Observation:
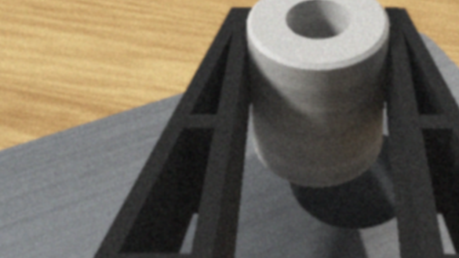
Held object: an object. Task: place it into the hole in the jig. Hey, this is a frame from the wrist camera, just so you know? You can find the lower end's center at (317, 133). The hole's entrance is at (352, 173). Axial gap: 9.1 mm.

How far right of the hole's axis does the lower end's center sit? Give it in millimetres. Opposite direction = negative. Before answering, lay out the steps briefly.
Lower end at (317, 133), hole at (352, 173)
Gap along the axis ≈ 9.1 mm
Pushed straight in, it lands at (317, 173)
Its miss has a component of 34.5 px left
Scale that way ≈ 6.03 px/mm
Offset = 34.5 / 6.03 = 5.7 mm
Answer: -5.7
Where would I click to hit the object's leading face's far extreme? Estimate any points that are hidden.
(319, 88)
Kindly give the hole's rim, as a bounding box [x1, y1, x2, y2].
[288, 126, 415, 229]
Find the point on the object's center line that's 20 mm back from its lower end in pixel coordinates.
(318, 34)
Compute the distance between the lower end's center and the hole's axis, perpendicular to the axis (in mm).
5.7 mm
